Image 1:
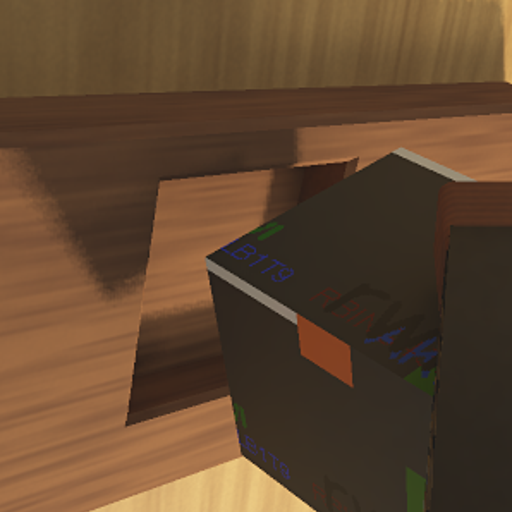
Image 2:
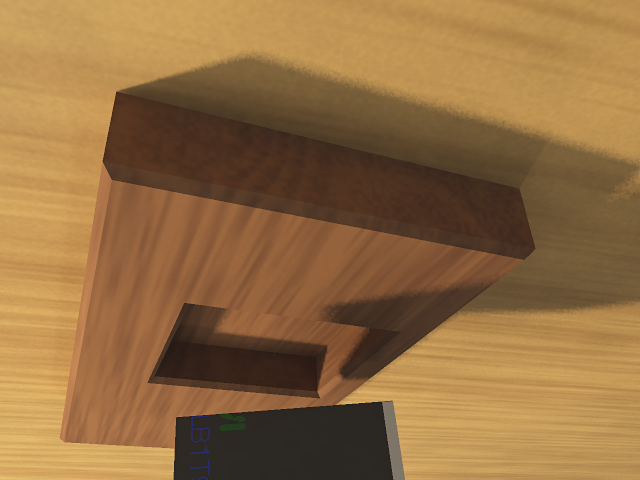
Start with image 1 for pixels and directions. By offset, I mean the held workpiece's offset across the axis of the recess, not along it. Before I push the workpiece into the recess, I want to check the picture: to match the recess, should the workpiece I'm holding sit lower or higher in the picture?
lower
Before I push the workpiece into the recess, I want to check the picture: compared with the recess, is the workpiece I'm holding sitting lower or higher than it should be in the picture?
higher
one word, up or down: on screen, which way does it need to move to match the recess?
down
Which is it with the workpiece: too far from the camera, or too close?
Too close to the camera, 2 mm.
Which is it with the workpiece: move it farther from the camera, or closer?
Move it farther from the camera, 2 mm.
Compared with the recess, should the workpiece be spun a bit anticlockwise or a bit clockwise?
clockwise
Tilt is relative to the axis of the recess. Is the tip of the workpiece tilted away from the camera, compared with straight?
Yes
